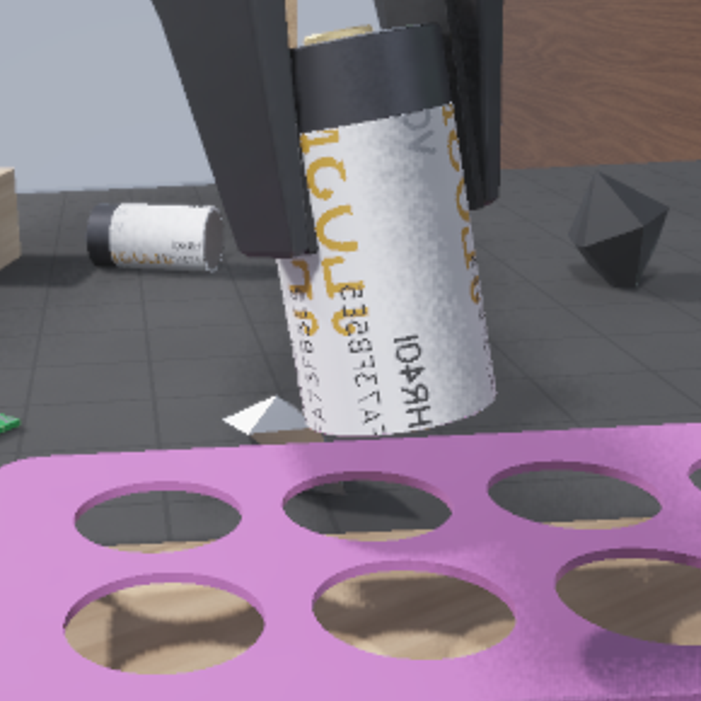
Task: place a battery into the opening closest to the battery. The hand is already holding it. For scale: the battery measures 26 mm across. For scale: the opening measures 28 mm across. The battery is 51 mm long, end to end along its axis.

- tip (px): [399, 408]
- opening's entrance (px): [412, 606]
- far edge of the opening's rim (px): [412, 560]
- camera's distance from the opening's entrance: 18.0 cm
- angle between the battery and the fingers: 0 degrees
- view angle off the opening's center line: 61 degrees
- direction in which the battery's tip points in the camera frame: [0.19, 0.97, 0.16]
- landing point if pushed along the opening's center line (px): [398, 589]
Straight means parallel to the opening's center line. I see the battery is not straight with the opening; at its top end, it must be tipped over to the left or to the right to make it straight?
It must be tipped to the right.
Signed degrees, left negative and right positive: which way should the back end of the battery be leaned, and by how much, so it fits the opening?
+10°
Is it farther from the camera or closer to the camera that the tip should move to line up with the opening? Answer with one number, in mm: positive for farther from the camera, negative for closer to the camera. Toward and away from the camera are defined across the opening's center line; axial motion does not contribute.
-4.7
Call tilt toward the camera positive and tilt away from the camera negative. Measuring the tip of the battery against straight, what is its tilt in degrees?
+5°
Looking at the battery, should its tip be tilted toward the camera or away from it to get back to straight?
away
